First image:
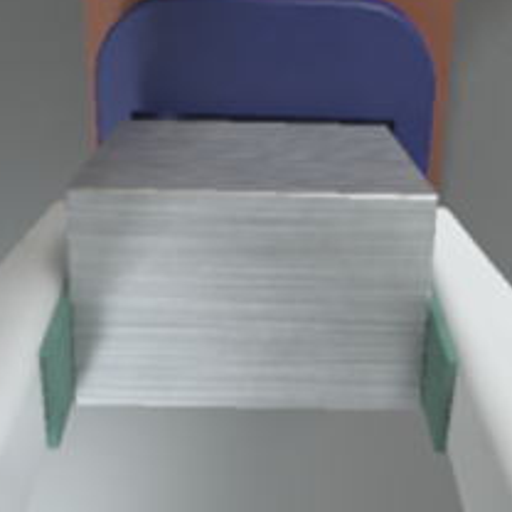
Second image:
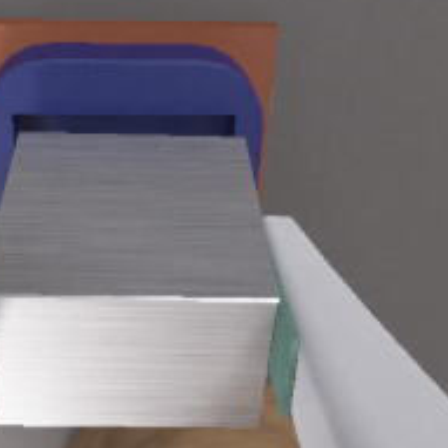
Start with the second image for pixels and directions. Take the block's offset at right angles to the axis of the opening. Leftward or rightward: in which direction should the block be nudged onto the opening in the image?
Leftward
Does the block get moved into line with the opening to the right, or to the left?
left
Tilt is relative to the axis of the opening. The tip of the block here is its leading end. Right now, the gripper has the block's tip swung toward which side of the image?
Right
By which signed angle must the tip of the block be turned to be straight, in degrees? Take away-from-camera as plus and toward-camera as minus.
+6°
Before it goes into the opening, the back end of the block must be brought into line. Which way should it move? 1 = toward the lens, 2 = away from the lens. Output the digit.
1
